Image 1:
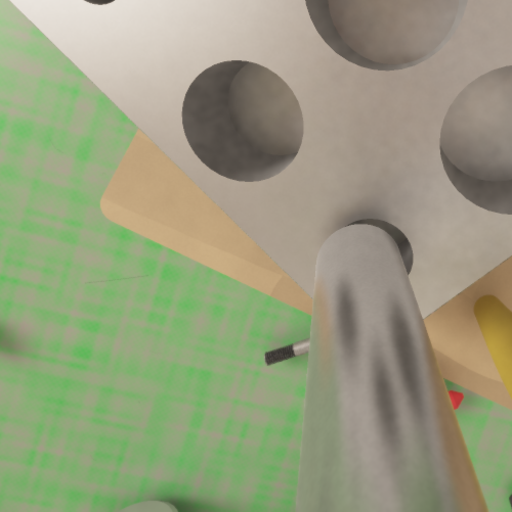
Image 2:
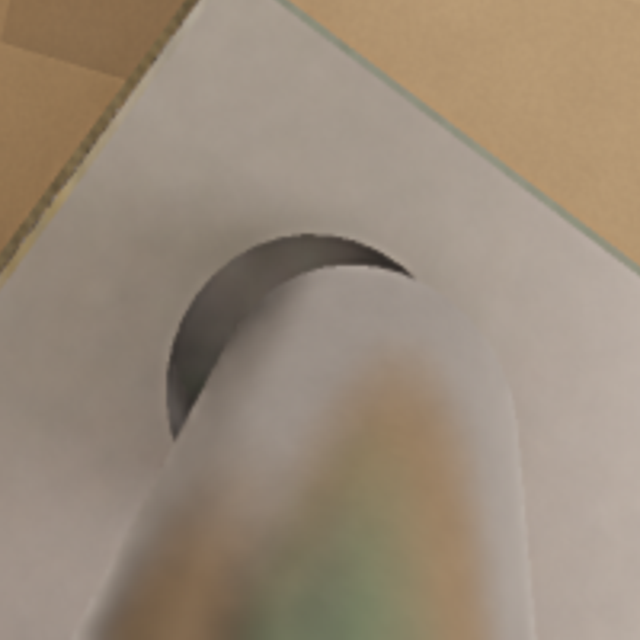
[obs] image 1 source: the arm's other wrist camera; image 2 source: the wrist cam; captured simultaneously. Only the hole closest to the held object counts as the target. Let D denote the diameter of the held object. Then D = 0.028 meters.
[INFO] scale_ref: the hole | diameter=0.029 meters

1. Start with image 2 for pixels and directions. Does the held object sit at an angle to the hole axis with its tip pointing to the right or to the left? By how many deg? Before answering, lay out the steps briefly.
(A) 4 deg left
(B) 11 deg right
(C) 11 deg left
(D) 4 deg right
Tip at (362, 416)
30 mm back along its center line: (334, 556)
If it were straight, that would be at (412, 522)
The difference has a component of 77.2 px to the left
At about 13.56 px/mm, that's 77.2 / 13.56 = 5.7 mm
Its rear end leans asin(5.7 / 30) = 11° that way, so its tip points to the right
=> B
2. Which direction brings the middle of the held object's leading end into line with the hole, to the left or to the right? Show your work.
Tip at (362, 416), hole at (315, 391)
Gap along the axis ≈ 5.6 mm
Pushed straight in, it lands at (355, 401)
Its miss has a component of 40.4 px to the right
Scale that way ≈ 10.32 px/mm
Offset = 40.4 / 10.32 = 3.9 mm
=> left
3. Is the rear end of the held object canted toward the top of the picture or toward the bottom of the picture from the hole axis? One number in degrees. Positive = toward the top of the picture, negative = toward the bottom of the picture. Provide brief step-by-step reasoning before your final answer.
Tip at (362, 416)
30 mm back along its center line: (334, 556)
If it were straight, that would be at (412, 522)
The difference has a component of 37.5 px toward the bottom of the picture
At about 14.9 px/mm, that's 37.5 / 14.9 = 2.5 mm
Its rear end leans asin(2.5 / 30) = 5° that way, so its tip points toward the top of the picture
=> -5
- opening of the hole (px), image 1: (371, 257)
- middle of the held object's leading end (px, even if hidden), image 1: (358, 260)
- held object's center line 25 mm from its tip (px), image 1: (364, 303)
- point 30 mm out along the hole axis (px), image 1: (359, 311)
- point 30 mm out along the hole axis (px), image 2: (350, 486)
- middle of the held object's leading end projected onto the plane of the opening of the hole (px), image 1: (361, 252)
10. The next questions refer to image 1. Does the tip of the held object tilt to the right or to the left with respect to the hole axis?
left
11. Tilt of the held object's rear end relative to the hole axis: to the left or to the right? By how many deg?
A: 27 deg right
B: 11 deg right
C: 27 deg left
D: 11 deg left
B
